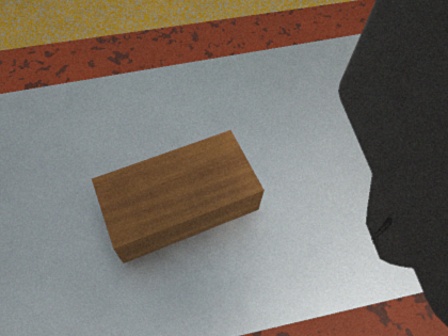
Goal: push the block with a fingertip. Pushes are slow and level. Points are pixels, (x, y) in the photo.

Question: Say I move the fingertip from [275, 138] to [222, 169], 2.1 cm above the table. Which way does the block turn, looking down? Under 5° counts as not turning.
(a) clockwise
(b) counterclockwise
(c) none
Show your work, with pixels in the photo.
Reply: In the photo, it goes mostly left.
The center of mass is at [178, 194].
The push's line passes through the center of mass.
Pushing left, through the center of mass, slides it with almost no turn.
Answer: c
